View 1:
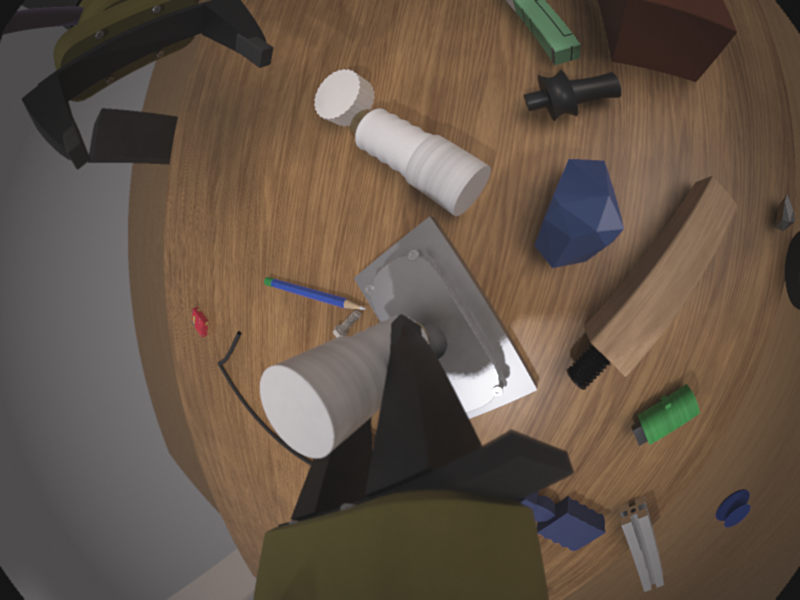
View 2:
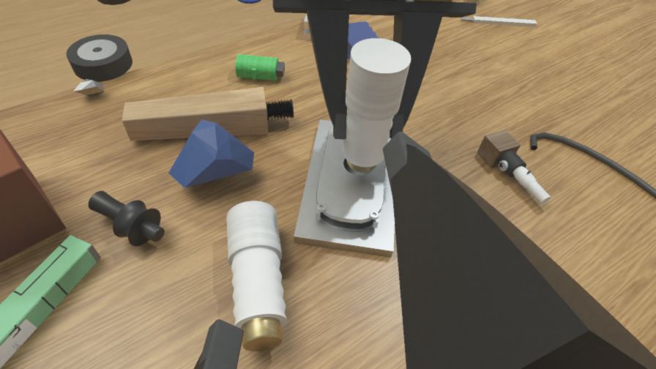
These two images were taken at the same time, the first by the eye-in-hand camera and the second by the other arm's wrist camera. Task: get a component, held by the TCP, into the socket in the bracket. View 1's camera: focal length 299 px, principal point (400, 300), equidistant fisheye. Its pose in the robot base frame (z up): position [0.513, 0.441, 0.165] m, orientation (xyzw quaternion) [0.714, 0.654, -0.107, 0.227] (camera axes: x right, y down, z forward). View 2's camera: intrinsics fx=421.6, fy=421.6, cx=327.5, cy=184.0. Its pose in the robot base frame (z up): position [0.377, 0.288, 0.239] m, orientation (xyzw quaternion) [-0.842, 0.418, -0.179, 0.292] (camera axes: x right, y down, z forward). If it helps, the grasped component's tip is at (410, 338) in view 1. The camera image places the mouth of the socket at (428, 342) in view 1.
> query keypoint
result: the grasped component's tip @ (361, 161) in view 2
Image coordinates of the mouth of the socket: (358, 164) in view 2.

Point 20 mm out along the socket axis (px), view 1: (413, 354)
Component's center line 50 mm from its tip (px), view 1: (354, 375)
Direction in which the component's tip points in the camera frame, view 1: [0.46, -0.17, 0.87]
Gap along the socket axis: 11 mm
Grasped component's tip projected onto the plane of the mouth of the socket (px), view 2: (360, 172)
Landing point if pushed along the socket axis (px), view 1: (419, 332)
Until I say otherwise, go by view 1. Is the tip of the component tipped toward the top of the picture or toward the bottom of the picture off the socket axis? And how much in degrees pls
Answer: 0 deg
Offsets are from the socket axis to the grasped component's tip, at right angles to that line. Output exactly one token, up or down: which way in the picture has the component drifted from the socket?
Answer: up
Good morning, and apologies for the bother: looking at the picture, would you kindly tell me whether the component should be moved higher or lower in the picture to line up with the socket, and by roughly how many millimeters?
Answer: Lower, by 5 mm
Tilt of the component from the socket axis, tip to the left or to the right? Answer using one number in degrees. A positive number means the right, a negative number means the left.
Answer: 0
